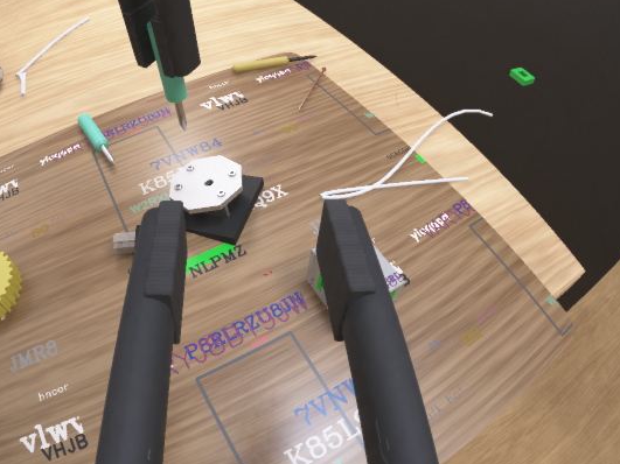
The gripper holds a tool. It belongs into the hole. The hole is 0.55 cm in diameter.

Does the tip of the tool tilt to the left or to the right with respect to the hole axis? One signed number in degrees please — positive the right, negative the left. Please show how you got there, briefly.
Tip at (185, 130)
30 mm back along its center line: (175, 92)
If it were straight, that would be at (170, 88)
The difference has a component of 3.6 px to the right
At about 1.86 px/mm, that's 3.6 / 1.86 = 1.9 mm
Its rear end leans asin(1.9 / 30) = 4° that way, so its tip points to the left
So: -4

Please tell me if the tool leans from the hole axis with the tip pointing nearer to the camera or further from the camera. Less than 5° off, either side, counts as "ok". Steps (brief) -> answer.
If it were straight, the tool would be seen about 56° from end-on
It's seen about 45° from end-on
Its rear end leans 56 - 45 = 11° nearer to the camera, so its tip points further from the camera
So: Further
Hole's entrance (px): (208, 182)
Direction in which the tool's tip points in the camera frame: [0.11, 0.52, 0.85]
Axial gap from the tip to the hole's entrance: 42.3 mm
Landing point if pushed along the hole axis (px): (202, 182)
